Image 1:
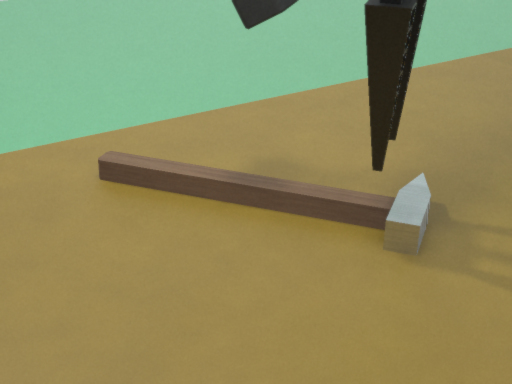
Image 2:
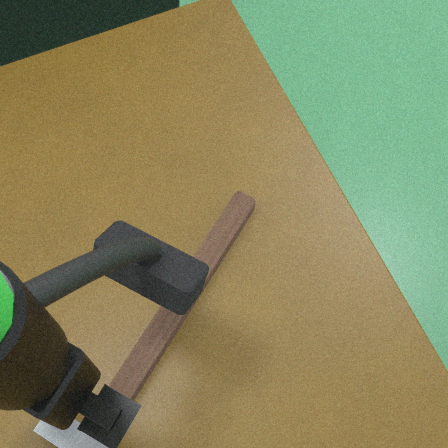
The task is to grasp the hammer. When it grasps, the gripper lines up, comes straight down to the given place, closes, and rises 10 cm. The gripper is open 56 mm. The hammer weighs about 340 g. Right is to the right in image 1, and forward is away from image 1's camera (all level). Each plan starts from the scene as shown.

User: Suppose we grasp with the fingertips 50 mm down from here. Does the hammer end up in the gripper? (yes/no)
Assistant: yes

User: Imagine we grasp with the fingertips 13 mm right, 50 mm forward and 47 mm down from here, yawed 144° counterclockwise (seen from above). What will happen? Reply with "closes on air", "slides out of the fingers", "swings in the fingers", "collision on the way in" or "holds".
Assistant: closes on air

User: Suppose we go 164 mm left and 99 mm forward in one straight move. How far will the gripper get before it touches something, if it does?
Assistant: All the way

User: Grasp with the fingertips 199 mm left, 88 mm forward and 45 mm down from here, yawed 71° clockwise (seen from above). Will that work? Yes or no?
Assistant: No

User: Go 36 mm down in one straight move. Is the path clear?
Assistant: Yes

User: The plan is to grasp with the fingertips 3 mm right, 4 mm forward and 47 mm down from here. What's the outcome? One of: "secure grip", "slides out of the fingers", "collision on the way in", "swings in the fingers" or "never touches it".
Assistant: secure grip

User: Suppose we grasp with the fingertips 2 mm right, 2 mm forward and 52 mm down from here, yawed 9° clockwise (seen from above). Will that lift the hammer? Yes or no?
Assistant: Yes

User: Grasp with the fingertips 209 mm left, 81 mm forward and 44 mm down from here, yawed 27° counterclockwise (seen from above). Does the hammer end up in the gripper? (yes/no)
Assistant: no
